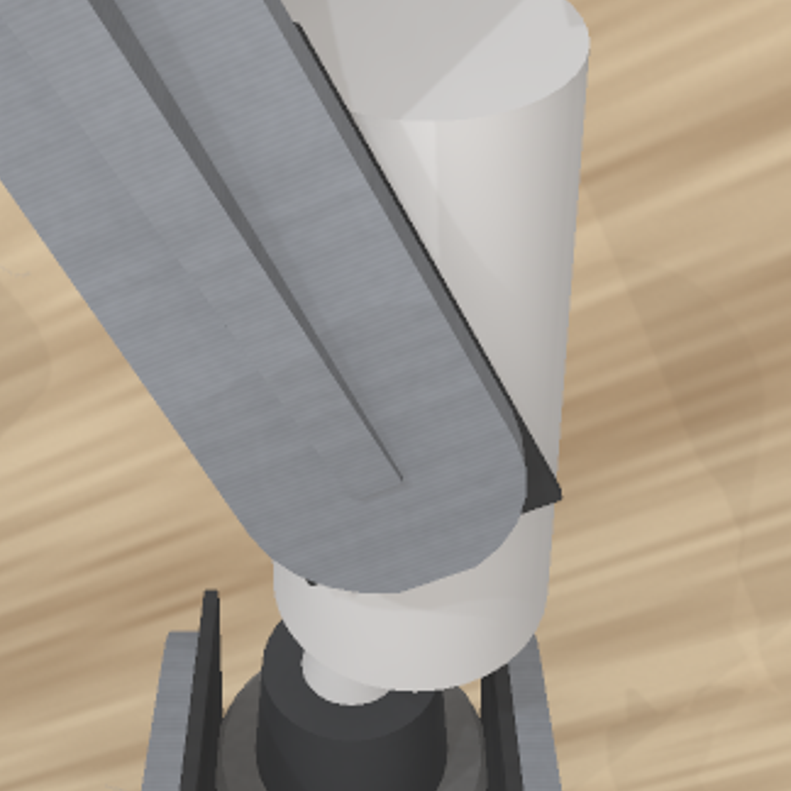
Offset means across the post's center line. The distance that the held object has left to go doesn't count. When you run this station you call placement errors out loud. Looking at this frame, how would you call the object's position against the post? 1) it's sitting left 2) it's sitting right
2
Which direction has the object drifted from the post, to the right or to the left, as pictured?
It has drifted to the right.
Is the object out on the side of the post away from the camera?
No
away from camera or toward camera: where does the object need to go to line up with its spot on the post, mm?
away from camera, 5.1 mm
